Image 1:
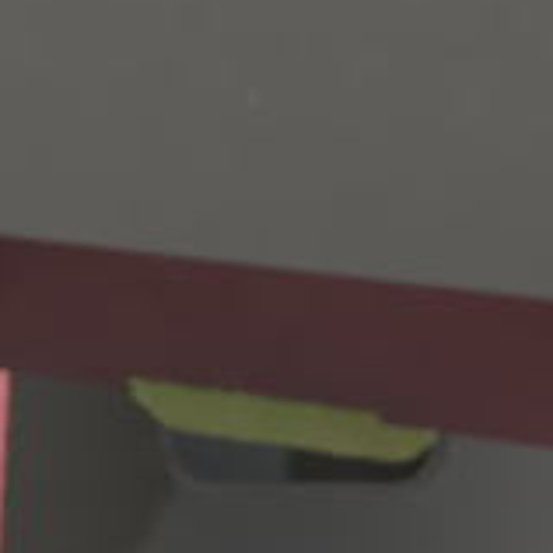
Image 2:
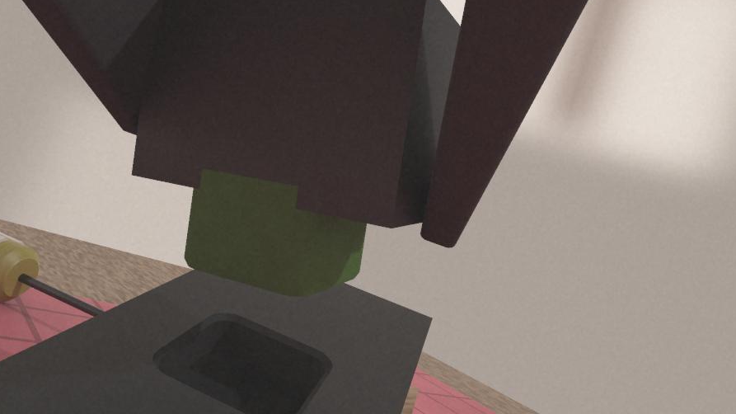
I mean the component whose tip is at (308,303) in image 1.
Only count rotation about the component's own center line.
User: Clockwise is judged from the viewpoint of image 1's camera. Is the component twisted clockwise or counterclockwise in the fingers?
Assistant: clockwise

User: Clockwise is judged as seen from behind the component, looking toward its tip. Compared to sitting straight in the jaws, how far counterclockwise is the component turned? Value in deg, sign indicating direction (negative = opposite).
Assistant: -10

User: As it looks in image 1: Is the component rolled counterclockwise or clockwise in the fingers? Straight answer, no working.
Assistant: clockwise
